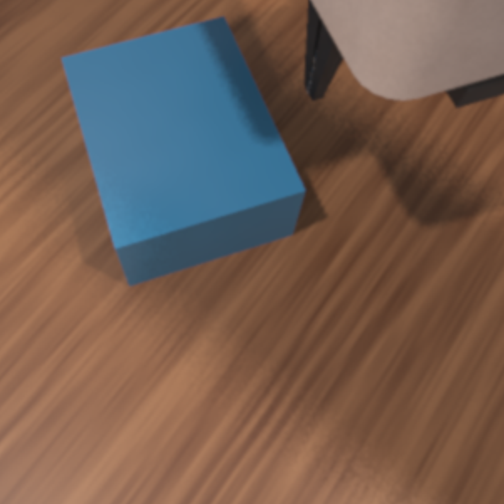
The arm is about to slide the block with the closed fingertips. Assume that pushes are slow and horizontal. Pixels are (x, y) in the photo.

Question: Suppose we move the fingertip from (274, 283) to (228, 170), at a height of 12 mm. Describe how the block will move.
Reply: It slides, and turns counterclockwise by about 15° (seen from above).
